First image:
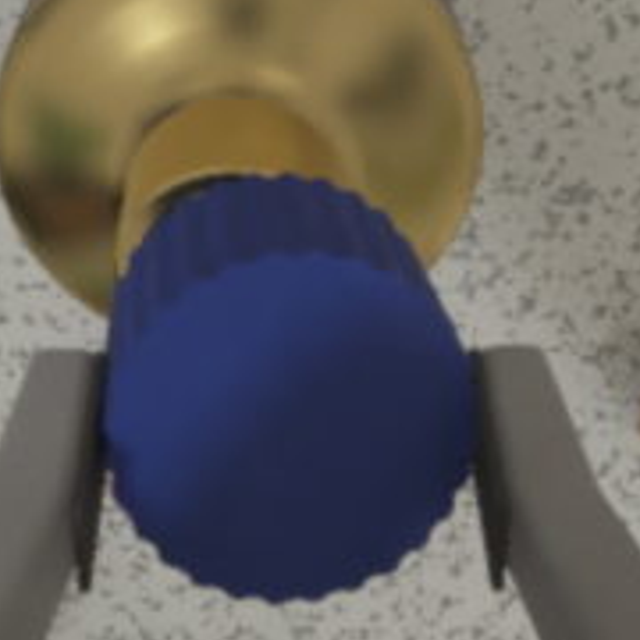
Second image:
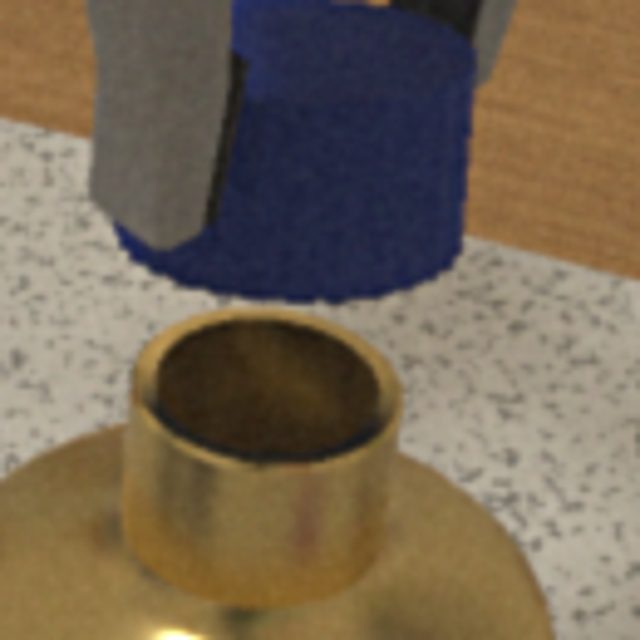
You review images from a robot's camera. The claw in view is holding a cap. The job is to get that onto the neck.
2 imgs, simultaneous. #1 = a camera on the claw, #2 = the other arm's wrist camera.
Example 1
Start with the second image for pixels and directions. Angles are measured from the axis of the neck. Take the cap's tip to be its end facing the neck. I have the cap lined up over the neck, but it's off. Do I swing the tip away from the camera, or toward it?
Away from the camera.
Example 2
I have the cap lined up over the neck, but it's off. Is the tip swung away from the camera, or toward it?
Toward the camera.
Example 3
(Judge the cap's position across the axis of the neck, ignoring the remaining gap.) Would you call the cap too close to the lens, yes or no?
No
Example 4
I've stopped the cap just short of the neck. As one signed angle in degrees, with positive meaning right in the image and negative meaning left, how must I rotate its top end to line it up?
3°
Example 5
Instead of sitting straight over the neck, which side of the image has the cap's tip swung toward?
Right
